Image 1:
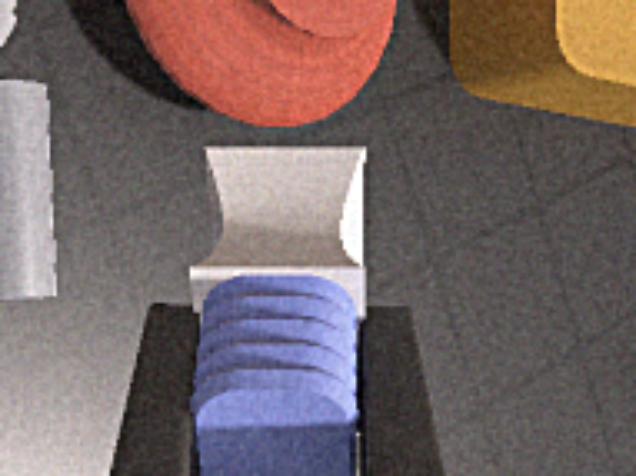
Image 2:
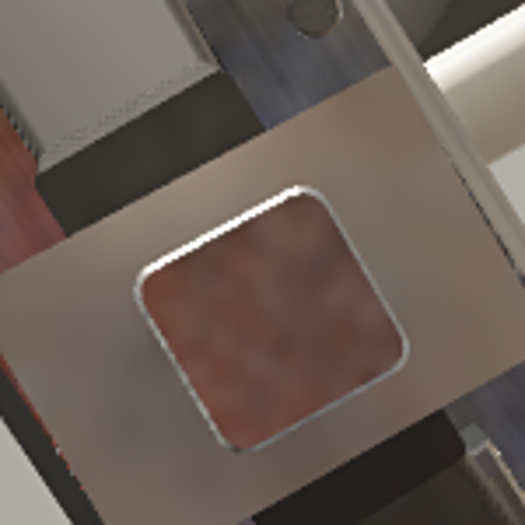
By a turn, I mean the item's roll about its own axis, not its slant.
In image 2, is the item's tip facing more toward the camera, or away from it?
Toward
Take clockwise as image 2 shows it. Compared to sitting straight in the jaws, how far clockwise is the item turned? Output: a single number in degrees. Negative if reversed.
+2
